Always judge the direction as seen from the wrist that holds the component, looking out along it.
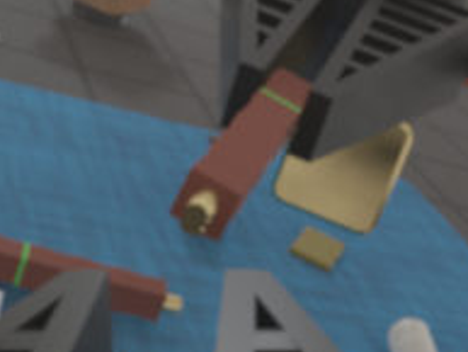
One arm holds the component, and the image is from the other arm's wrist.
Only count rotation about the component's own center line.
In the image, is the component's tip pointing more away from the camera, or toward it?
toward
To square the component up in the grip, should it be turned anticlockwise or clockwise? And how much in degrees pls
clockwise, 8°
